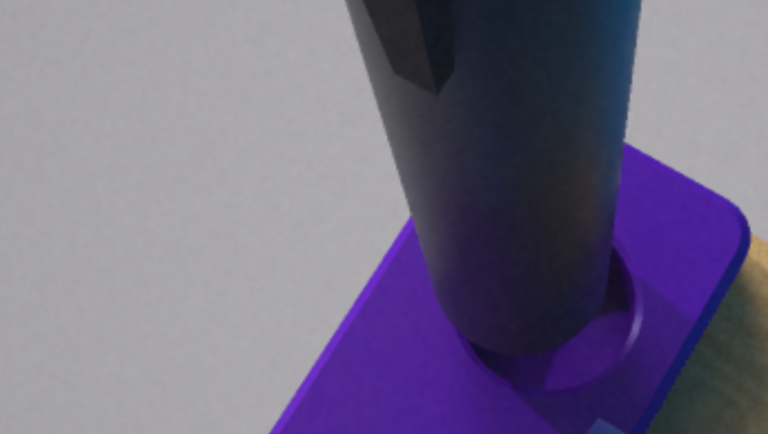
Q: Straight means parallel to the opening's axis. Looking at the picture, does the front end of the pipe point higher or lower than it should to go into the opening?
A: lower
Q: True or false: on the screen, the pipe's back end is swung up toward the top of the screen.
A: True
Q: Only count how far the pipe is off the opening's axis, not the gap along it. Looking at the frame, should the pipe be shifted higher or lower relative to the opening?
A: Lower
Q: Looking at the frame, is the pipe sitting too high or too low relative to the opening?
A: Too high
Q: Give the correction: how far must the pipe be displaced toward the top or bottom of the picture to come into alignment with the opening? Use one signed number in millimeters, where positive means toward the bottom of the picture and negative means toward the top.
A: +3.0 mm
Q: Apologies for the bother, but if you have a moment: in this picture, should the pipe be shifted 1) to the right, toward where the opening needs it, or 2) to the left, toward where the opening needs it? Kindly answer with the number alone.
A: 1
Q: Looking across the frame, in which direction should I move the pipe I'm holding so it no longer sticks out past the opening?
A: To the right.
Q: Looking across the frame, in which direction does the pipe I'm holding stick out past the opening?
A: To the left.
